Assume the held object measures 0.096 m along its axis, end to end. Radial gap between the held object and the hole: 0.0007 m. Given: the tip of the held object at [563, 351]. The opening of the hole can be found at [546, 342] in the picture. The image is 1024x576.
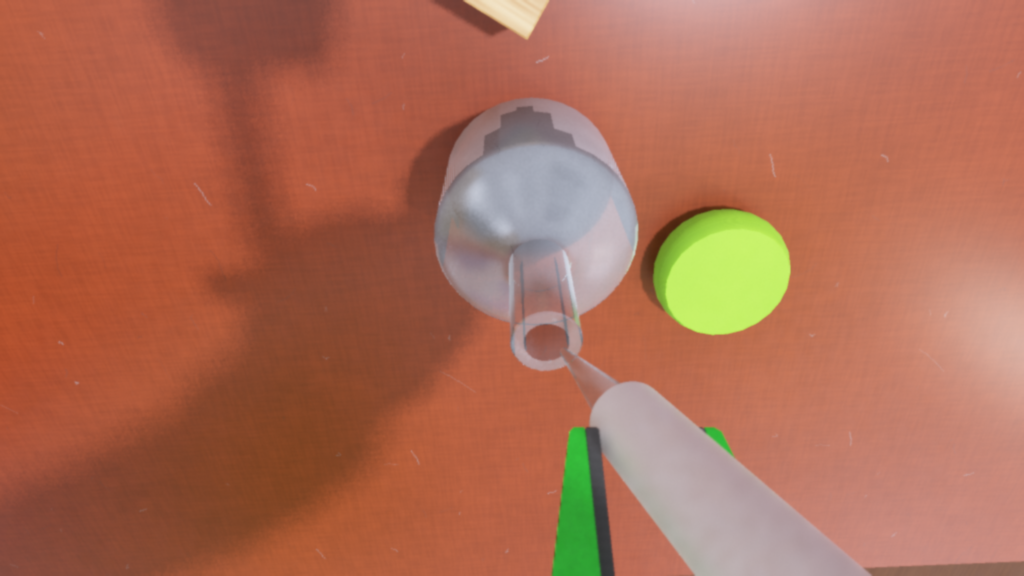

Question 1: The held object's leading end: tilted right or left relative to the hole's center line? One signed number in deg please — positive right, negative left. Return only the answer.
-14

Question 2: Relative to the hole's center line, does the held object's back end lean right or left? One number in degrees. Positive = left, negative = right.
-14

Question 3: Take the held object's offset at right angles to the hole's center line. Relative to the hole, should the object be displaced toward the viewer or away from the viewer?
Toward the viewer

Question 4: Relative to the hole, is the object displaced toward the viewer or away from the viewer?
Away from the viewer

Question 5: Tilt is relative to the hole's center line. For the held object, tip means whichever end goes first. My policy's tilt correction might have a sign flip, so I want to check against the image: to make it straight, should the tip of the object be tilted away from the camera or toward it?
The tip should be tilted toward the camera.

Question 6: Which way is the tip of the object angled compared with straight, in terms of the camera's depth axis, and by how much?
Away from the camera, 16°
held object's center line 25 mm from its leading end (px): [601, 391]
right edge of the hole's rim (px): [569, 340]
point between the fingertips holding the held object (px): [642, 431]
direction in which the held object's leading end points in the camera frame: [-0.22, -0.22, 0.95]
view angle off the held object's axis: 26°
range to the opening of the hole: 14.6 cm
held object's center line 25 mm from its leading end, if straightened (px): [574, 426]
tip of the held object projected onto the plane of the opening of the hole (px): [562, 346]
